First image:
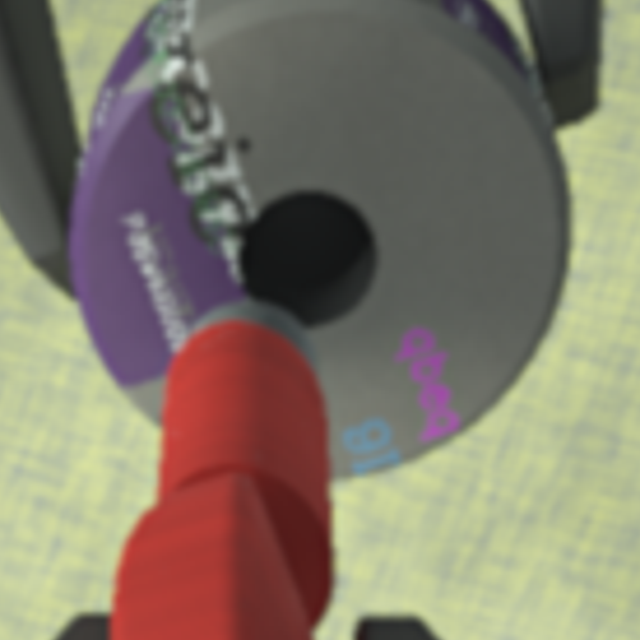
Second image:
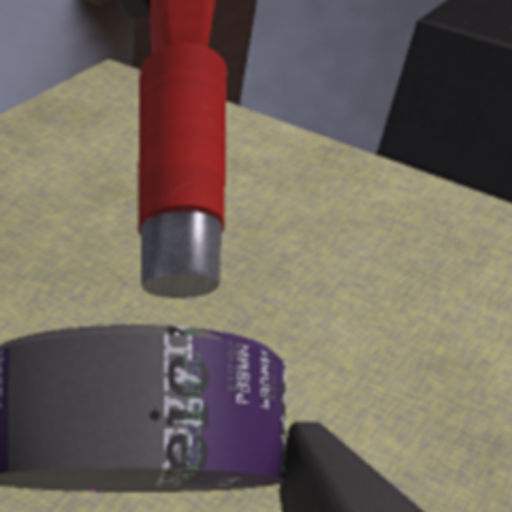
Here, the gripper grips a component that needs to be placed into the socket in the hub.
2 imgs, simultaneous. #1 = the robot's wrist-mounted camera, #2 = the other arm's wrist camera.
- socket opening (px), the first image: (306,261)
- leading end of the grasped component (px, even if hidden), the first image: (247,366)
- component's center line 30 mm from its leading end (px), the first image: (244,579)
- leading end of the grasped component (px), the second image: (180,286)
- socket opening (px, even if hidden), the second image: (138,361)
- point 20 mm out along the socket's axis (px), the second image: (139,209)
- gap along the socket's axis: 10.5 mm
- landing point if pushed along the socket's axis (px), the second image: (179,364)
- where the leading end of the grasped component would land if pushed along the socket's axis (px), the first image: (248,308)
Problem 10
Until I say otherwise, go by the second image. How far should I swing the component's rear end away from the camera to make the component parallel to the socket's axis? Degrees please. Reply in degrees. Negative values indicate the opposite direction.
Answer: -1
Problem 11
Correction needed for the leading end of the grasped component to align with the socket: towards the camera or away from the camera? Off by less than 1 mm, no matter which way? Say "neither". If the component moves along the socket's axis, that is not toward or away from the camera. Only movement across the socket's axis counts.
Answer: towards
